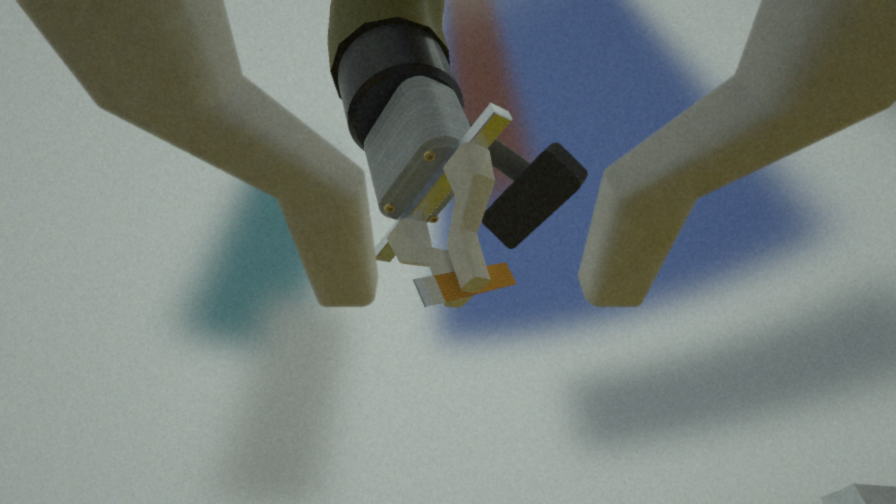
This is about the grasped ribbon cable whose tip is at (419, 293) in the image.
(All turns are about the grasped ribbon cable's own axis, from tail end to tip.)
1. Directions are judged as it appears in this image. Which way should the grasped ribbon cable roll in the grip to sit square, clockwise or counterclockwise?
Counterclockwise

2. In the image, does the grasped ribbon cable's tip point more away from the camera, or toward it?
Toward
